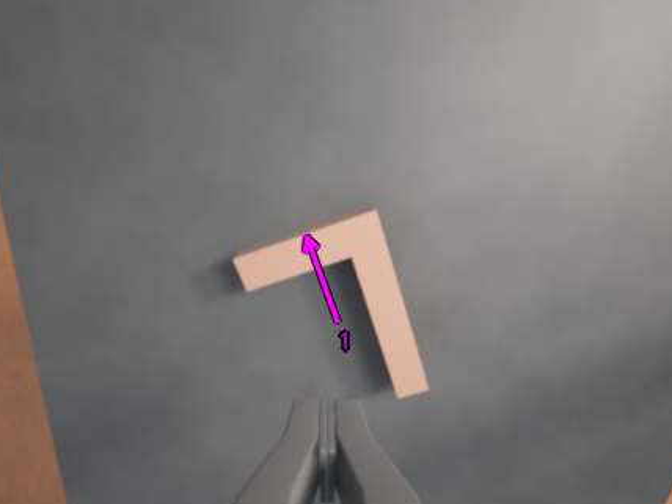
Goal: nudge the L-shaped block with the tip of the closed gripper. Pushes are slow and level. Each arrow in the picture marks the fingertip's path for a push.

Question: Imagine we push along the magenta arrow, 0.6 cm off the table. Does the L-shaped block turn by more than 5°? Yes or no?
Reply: Yes
